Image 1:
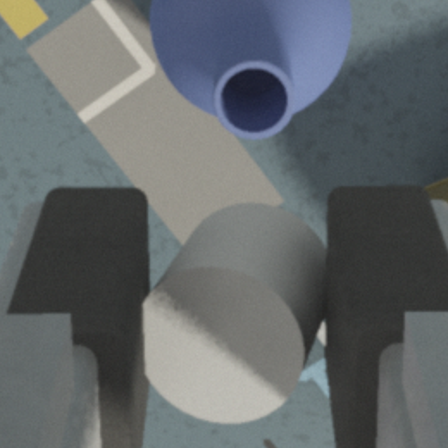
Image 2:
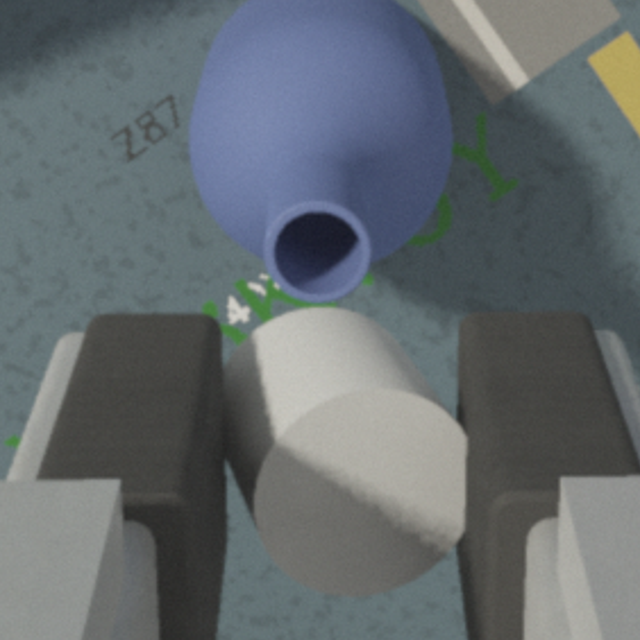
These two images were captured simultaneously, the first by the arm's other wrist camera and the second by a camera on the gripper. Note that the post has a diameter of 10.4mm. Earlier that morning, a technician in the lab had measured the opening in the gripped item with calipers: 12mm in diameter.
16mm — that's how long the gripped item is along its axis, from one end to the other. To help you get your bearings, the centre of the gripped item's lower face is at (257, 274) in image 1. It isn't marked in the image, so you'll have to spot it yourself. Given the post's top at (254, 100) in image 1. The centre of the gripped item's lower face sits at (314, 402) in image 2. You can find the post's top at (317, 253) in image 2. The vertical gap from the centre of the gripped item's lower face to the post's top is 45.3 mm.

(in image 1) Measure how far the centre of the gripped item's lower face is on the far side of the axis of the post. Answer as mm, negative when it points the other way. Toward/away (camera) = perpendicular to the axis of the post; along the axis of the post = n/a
4
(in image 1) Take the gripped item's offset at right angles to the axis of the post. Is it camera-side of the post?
No.
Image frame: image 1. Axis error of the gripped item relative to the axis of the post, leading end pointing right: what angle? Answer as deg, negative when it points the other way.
13
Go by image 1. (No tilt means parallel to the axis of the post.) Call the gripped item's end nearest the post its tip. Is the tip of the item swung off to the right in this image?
Yes.
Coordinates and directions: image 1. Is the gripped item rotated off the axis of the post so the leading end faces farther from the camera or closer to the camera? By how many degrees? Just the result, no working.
Farther, 1 degree
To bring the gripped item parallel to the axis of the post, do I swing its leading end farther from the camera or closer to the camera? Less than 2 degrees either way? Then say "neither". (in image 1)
neither
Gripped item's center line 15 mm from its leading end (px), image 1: (221, 342)
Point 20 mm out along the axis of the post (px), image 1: (256, 153)
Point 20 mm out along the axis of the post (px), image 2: (315, 327)
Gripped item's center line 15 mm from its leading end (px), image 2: (363, 489)
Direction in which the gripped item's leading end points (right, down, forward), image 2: [-0.25, -0.36, 0.90]
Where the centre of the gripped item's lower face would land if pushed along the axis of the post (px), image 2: (319, 216)
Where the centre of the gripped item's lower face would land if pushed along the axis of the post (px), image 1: (252, 128)
